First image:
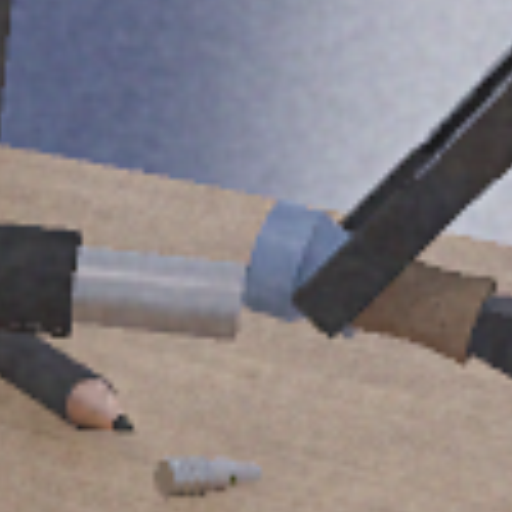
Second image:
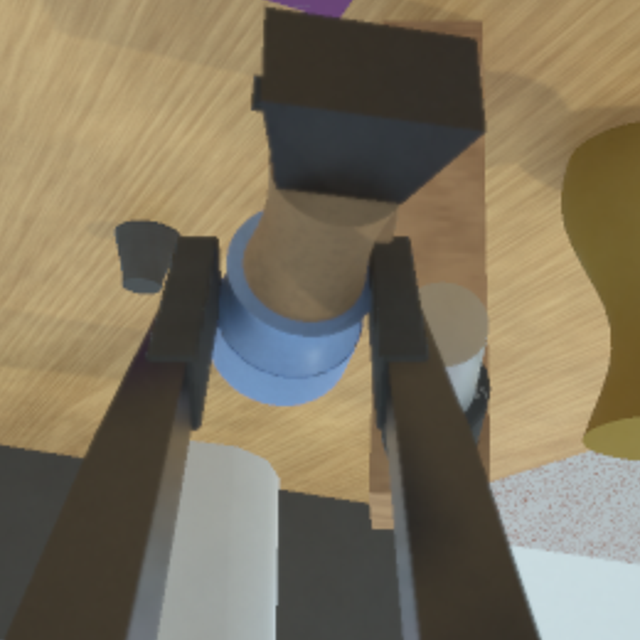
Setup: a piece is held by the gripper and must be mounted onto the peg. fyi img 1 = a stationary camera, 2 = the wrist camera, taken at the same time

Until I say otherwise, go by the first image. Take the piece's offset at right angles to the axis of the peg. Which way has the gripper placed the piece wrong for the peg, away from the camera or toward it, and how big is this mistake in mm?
Away from the camera, 24 mm.

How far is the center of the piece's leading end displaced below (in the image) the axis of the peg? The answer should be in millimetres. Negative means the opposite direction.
-9

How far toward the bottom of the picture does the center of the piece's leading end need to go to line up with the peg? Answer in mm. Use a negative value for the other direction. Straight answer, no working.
9

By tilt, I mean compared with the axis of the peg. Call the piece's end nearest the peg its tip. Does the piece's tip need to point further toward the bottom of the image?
Yes

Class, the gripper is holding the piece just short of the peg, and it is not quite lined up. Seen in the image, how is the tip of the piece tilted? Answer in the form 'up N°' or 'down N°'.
up 11.3°

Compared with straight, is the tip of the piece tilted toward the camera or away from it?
The tip is tilted 12.8° away from the camera.

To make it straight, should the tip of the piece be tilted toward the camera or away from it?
The tip should be tilted 12.8° toward the camera.
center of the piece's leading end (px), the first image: [262, 253]
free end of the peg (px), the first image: [240, 302]
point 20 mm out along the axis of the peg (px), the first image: [351, 314]
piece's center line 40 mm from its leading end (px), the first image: [464, 317]
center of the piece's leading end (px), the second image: [279, 341]
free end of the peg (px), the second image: [443, 323]
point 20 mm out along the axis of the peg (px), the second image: [449, 269]
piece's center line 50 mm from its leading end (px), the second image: [352, 130]
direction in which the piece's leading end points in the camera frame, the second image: [-0.20, 0.53, 0.82]
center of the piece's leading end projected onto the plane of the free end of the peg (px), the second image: [281, 348]
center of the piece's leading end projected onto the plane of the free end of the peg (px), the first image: [246, 252]
